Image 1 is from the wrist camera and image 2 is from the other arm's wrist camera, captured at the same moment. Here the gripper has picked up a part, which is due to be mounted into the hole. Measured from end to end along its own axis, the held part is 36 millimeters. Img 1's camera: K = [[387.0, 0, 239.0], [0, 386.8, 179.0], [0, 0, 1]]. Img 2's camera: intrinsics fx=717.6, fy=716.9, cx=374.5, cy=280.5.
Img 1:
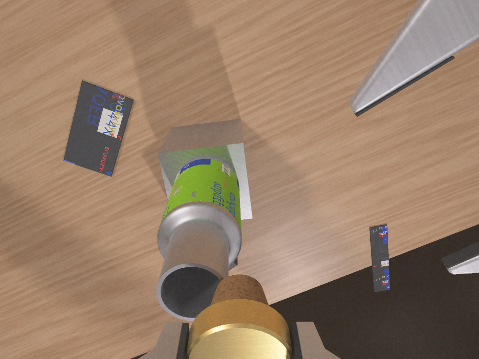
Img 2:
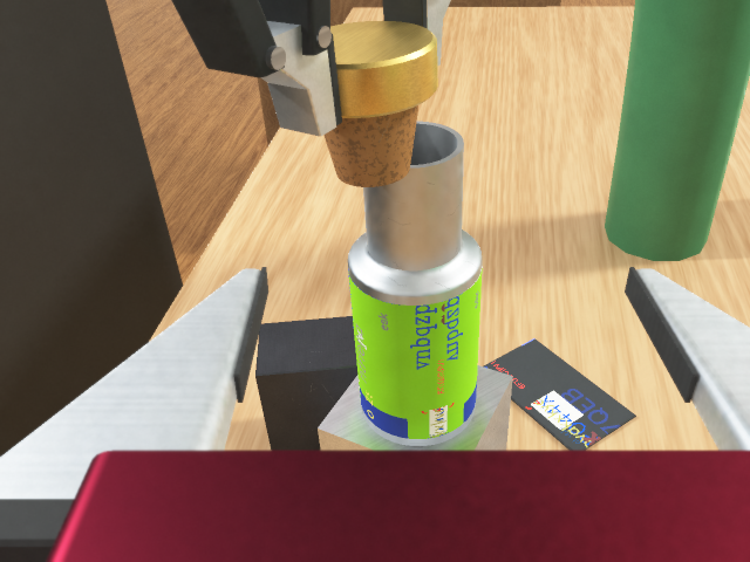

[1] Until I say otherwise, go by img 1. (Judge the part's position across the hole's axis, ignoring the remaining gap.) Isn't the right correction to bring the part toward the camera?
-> No
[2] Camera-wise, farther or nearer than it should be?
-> Nearer
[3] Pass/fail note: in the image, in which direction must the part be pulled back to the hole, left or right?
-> Left
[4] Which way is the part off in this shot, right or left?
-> It's off to the right.
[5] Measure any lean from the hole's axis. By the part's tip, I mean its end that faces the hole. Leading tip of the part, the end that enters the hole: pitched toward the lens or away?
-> Toward the lens
